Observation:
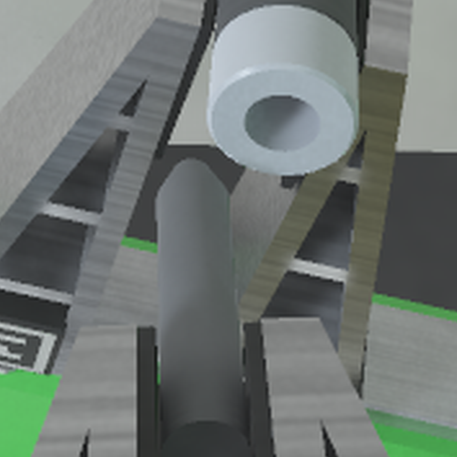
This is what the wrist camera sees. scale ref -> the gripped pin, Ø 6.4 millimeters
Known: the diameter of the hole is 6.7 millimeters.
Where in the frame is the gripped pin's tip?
(191, 174)
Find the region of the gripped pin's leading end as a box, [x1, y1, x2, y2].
[172, 158, 210, 189]
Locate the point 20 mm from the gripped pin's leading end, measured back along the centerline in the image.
(199, 331)
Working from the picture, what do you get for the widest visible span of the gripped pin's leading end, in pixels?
37
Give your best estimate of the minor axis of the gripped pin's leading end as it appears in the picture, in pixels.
30
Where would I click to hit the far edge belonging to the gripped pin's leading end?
(190, 189)
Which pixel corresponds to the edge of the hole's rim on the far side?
(279, 151)
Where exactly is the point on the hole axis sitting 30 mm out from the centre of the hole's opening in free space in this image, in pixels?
(271, 412)
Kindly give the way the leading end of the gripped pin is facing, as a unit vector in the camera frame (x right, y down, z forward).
[0.00, -0.43, 0.90]
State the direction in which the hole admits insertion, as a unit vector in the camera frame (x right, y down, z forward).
[0.11, -0.55, 0.83]
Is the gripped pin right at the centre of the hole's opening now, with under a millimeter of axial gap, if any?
Yes
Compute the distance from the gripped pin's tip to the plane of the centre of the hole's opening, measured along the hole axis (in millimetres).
0.6
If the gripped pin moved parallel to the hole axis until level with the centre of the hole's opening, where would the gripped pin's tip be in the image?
(191, 169)
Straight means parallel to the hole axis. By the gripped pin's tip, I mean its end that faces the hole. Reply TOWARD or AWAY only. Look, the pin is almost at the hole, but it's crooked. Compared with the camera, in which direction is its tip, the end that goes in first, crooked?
AWAY
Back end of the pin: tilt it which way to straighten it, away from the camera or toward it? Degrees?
Away from the camera, 8°
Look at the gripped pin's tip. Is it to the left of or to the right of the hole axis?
Left
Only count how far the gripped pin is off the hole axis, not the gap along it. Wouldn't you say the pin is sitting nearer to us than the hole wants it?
No
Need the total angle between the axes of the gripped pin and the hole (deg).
10
